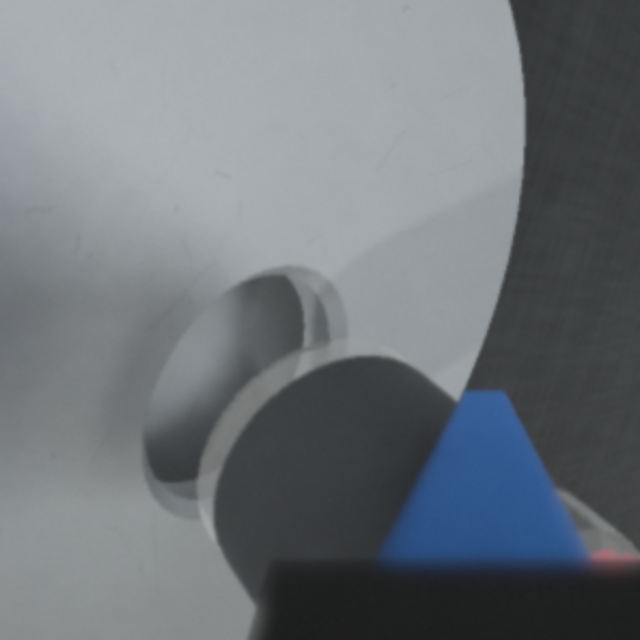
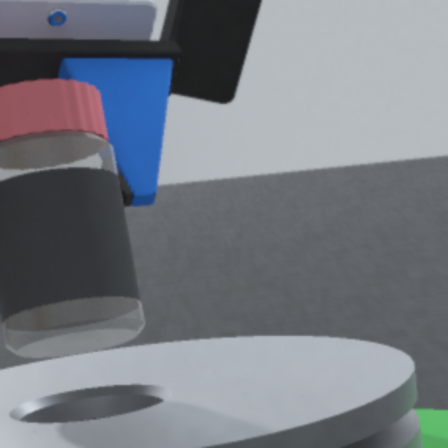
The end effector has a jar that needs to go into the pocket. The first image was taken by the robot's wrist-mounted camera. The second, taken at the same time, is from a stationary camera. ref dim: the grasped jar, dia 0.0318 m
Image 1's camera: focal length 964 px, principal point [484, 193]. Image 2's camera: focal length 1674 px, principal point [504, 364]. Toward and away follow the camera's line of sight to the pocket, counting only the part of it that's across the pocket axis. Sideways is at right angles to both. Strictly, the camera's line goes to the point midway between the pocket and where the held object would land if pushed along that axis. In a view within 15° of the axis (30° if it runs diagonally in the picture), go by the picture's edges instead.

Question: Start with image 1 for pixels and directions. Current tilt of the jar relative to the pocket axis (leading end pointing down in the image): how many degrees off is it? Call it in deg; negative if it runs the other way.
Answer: -11

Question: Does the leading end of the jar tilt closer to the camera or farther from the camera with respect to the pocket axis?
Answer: farther

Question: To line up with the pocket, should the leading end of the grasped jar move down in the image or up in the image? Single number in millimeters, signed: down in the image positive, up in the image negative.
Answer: -2.3

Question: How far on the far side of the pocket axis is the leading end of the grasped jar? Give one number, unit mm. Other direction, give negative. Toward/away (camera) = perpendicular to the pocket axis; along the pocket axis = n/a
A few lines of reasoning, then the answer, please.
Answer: Image 1: leading end at [313, 446], pocket at [255, 392]
Image 2: leading end at [77, 343], pocket at [91, 403]
Let g be the gap along the axis, d the offset away from image 1's camera, and s the offset downward in image 1
s ≈ 2.3 mm
In image 1 it looks 9.8 mm out along the axis: 0.79 g + 0.61 d - 0.01 s = 9.8
In image 2 it looks 14.1 mm out along the axis: 0.98 g - 0.18 d + 0.09 s = 14.1
Solving: g = 13.8 mm, d = -1.8 mm
Answer: -1.8
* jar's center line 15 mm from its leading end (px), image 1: [370, 509]
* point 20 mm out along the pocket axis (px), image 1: [364, 455]
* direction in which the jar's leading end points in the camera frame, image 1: [-0.58, -0.29, 0.76]
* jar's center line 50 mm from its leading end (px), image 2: [41, 137]
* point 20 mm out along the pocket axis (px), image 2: [79, 318]
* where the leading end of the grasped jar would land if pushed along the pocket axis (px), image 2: [85, 401]
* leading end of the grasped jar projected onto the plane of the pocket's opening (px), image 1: [239, 403]
